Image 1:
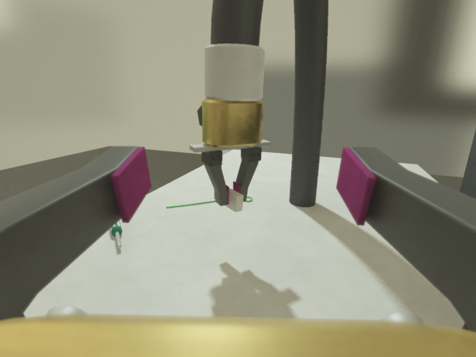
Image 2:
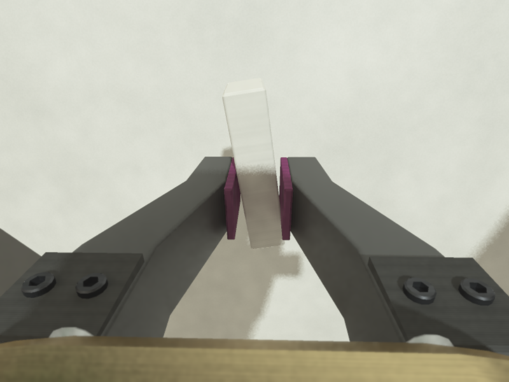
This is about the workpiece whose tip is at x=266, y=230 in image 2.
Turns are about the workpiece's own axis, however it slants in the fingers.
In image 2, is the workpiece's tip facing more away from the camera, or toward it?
away
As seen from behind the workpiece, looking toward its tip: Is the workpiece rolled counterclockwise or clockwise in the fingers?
counterclockwise
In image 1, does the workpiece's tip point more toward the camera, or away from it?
toward
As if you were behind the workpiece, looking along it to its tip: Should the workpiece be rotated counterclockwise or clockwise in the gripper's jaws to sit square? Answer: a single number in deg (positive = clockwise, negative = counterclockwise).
+3
